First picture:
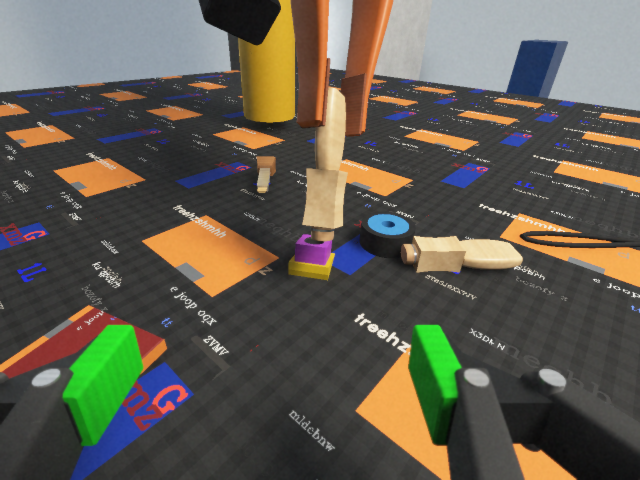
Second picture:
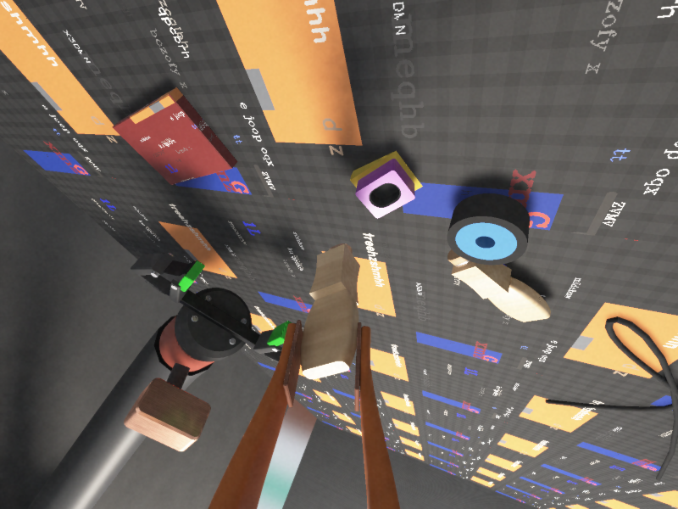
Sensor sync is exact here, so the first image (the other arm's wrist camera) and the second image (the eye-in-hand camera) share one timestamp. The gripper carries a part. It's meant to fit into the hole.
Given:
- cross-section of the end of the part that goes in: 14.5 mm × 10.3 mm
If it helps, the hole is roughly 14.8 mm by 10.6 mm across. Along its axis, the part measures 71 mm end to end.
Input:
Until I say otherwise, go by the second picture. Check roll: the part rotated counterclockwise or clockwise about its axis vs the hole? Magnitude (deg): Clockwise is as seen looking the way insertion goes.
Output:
9° clockwise

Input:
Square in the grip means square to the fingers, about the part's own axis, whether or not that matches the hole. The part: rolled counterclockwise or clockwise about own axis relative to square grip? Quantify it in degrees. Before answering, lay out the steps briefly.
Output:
Across its leading end, its midline runs from (329, 256) to (350, 247)
Square in the fingers, that would run from (327, 251) to (352, 252)
So it's rolled about 29° counterclockwise
So: 29° counterclockwise

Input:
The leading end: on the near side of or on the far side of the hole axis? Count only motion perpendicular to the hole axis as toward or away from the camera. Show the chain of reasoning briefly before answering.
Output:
The second picture: leading end at (339, 252), hole at (384, 195)
The first picture: leading end at (322, 239), hole at (314, 240)
Let g be the gap along the axis, d the offset away from the second picture's camera, and s the offset to the right in the second picture
s ≈ -18.3 mm
In the second picture it looks 31.3 mm out along the axis: 0.57 g + 0.82 d + 0.08 s = 31.3
In the first picture it looks 1.1 mm out along the axis: 0.96 g - 0.23 d + 0.16 s = 1.1
Solving: g = 11.8 mm, d = 31.8 mm
So: far side

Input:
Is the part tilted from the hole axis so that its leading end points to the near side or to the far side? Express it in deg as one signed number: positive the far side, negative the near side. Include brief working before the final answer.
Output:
If it were straight, the part would be seen about 45° from end-on
It's seen about 39° from end-on
Its tail end leans 45 - 39 = 6° to the near side, so its leading end points to the far side
So: 6

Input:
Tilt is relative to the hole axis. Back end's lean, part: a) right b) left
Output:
a

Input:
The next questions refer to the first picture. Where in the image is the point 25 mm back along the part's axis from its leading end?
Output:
(326, 189)

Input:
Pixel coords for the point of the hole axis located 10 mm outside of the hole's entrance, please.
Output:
(316, 225)

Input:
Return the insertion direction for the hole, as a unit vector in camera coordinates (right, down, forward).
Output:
[-0.09, 0.96, 0.27]

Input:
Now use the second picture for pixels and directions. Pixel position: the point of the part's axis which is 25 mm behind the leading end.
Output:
(335, 284)

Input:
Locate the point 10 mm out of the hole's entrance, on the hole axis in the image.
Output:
(383, 208)

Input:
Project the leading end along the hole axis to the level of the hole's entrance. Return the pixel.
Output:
(342, 237)

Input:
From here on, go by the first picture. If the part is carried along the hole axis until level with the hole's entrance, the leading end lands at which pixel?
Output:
(320, 260)

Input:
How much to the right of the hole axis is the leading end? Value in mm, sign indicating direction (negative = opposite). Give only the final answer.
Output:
4.1

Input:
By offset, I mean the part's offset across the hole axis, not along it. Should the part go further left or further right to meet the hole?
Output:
left

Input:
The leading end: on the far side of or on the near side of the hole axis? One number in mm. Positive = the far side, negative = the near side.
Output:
-36.5

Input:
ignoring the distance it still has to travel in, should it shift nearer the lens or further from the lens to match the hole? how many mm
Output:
further from the lens, 36.5 mm
